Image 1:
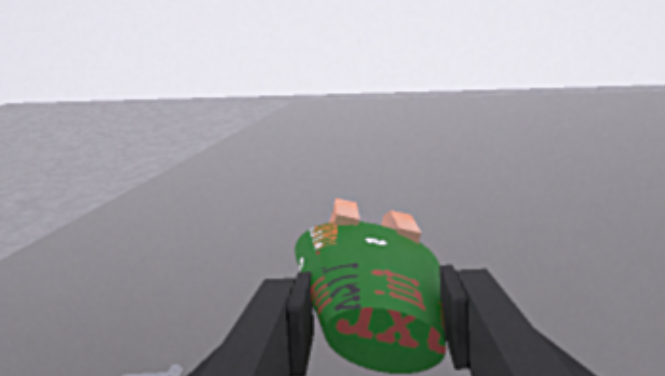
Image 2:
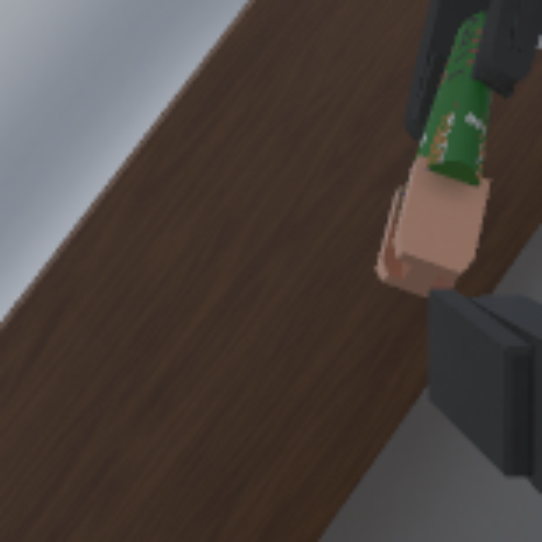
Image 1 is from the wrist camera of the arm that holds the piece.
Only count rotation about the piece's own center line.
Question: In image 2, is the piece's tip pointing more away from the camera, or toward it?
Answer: Toward
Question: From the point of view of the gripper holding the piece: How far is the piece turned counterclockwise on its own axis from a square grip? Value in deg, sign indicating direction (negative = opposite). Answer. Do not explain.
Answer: -16
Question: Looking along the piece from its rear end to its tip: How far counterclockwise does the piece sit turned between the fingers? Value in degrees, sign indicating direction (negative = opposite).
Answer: -16
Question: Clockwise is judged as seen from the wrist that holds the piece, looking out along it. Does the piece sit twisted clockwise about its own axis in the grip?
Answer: Yes
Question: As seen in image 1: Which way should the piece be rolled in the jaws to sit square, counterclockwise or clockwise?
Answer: Counterclockwise
